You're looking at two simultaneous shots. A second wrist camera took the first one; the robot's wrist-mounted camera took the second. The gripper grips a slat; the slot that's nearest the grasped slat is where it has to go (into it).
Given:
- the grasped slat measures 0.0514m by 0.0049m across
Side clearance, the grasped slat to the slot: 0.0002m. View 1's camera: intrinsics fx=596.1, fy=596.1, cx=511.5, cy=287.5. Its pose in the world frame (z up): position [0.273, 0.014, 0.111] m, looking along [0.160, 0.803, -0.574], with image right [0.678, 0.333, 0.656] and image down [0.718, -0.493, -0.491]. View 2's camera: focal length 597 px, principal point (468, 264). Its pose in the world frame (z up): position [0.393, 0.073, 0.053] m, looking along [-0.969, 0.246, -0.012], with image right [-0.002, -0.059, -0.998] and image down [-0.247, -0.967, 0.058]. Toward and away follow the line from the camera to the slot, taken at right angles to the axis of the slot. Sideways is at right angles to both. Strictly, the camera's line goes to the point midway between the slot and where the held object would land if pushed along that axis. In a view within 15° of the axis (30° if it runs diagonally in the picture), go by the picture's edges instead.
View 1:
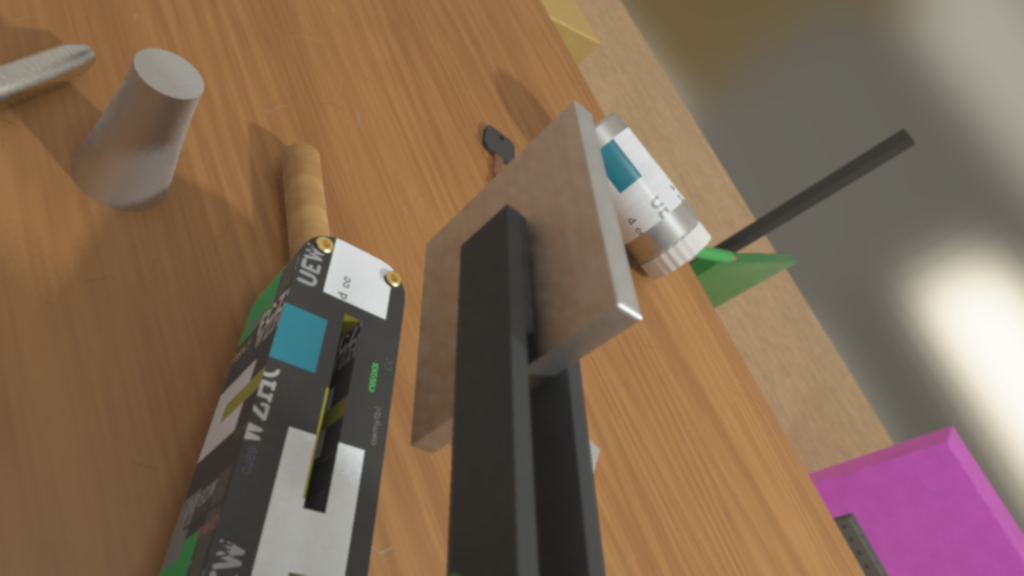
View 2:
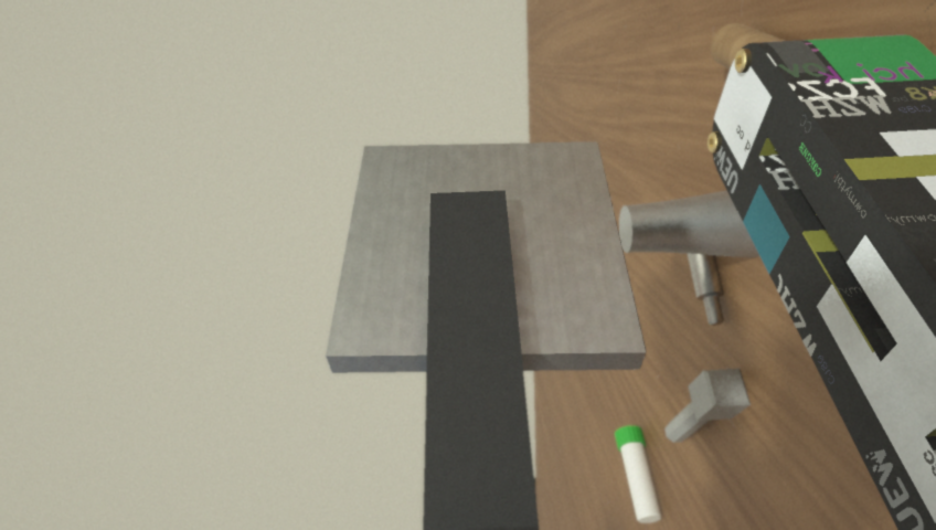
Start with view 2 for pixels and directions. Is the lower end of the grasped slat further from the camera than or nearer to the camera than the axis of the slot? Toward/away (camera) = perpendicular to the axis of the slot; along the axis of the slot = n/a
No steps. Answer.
Nearer
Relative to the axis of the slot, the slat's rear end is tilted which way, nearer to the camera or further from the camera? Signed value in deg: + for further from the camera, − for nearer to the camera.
1.7
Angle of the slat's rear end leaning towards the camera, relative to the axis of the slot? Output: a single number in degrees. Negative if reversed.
-1.7
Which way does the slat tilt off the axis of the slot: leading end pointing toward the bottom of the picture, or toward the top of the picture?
Down
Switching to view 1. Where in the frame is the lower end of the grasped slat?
(428, 335)
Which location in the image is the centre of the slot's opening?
(336, 403)
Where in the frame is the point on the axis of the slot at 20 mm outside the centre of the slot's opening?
(380, 368)
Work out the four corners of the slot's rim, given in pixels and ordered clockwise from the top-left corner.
(344, 313), (362, 321), (325, 513), (302, 508)
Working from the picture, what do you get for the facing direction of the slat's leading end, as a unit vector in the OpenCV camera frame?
[-0.66, 0.53, 0.54]
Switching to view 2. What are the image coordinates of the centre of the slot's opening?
(816, 233)
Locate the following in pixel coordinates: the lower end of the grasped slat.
(616, 239)
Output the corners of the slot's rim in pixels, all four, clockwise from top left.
(767, 136), (897, 343), (880, 362), (759, 156)
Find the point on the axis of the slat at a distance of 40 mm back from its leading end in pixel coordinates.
(397, 243)
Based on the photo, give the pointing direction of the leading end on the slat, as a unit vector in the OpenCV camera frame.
[1.00, -0.01, -0.02]
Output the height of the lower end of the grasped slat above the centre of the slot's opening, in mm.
37.0 mm
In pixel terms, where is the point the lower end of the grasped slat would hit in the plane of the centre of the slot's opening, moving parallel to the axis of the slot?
(818, 228)
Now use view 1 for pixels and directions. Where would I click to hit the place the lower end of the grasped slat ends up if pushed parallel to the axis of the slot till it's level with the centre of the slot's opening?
(340, 403)
